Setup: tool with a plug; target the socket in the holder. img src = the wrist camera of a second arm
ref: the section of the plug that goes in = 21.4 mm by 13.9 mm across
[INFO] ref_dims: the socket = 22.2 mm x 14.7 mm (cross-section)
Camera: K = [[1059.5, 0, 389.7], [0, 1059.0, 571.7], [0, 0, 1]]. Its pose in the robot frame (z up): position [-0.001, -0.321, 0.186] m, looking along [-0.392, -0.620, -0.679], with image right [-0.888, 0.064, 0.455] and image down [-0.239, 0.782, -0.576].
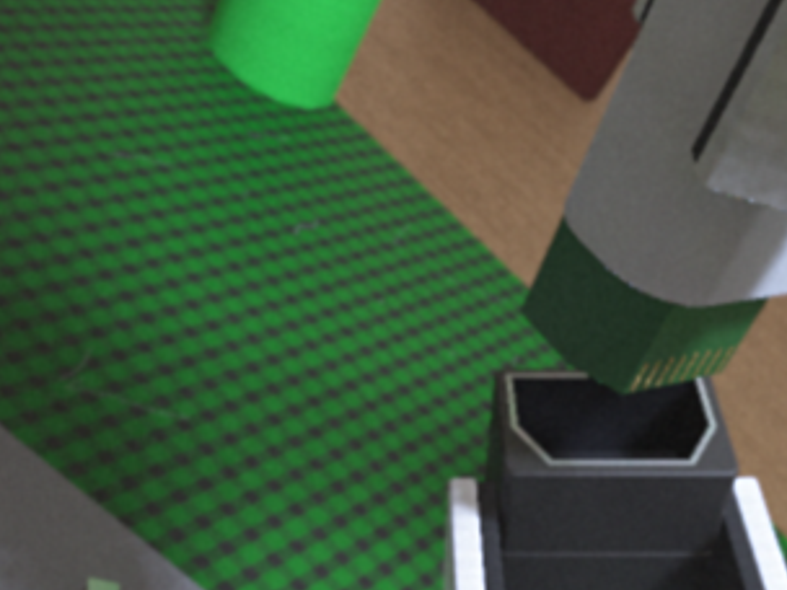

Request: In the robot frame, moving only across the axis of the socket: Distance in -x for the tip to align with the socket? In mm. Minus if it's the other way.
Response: 0.2
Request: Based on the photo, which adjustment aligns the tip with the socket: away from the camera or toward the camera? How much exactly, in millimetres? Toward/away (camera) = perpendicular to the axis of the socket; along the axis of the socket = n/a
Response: Away, 1.8 mm
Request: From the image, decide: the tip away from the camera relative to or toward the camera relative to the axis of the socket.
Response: Toward
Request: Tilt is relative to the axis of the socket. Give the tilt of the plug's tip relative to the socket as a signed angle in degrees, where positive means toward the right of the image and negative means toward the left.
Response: -15°
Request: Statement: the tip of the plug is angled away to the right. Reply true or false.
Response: false
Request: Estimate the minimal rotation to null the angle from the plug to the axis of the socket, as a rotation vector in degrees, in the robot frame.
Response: [1, 16, 0]
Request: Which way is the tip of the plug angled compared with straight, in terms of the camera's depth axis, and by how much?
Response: Toward the camera, 5°
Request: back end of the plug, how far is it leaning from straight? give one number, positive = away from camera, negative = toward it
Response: +5°
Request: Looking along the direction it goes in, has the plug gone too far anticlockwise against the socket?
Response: Yes
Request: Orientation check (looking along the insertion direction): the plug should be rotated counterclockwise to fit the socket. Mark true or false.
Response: False
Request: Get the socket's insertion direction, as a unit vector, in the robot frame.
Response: [-0.45, 0.05, -0.89]
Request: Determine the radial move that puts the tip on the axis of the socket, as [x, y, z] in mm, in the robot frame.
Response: [-0.2, -1.8, 0.0]
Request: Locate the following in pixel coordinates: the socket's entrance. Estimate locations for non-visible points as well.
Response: [611, 417]
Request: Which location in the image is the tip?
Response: [631, 342]
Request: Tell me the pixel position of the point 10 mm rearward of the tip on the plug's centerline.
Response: [675, 262]
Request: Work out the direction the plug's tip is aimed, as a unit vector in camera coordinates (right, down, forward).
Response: [-0.28, 0.64, 0.72]
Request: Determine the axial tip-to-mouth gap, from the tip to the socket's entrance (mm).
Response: 11.9 mm
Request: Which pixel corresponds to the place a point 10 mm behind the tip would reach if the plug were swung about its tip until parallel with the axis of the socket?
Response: [648, 259]
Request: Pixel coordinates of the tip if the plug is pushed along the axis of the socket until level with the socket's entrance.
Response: [613, 427]
